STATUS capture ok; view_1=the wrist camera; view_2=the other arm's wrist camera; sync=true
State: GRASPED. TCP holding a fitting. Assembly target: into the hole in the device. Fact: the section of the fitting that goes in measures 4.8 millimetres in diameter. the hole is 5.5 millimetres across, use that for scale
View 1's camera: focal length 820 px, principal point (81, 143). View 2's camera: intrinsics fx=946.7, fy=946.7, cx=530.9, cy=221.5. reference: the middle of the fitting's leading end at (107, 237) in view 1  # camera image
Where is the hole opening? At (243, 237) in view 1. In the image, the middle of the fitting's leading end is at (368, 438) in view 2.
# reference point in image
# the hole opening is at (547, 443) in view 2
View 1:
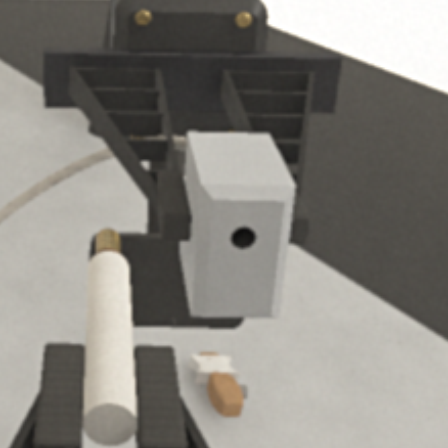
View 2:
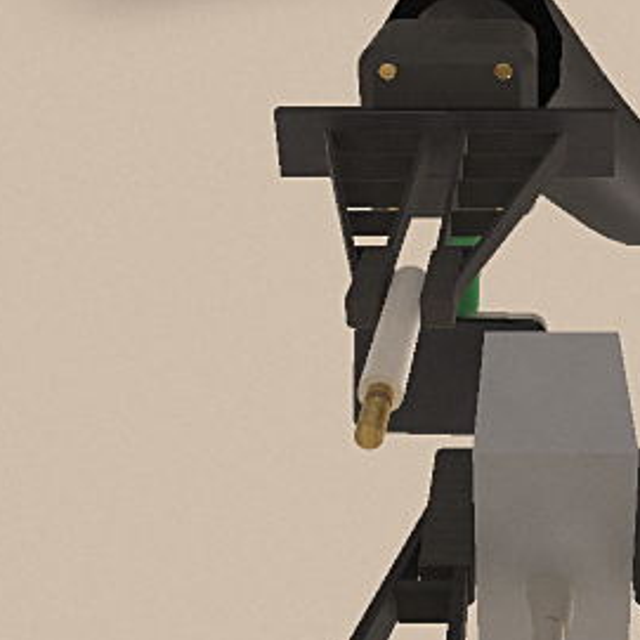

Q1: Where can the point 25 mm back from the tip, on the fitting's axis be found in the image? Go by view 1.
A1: (108, 305)
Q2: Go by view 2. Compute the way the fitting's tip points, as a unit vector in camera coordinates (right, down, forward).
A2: [0.00, 0.39, -0.92]
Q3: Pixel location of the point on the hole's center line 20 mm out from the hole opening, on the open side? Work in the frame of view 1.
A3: (260, 289)
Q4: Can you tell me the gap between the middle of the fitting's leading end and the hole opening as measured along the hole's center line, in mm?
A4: 2.1 mm
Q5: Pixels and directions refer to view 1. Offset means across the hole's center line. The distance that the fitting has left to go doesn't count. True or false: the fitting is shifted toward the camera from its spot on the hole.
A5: True
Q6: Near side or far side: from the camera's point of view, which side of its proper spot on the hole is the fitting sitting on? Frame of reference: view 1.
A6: Near side
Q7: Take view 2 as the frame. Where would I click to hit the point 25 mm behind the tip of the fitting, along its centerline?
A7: (390, 356)
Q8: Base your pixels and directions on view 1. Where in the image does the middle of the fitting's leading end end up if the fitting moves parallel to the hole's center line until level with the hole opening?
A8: (107, 232)
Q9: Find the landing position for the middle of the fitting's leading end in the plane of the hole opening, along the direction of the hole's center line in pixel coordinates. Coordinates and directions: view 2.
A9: (366, 445)
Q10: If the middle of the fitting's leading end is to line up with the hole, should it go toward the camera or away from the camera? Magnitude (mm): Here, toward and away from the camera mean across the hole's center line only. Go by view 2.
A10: toward, 4.3 mm
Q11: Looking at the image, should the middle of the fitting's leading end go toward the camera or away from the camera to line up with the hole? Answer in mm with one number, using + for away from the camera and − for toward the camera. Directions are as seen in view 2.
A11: -4.3
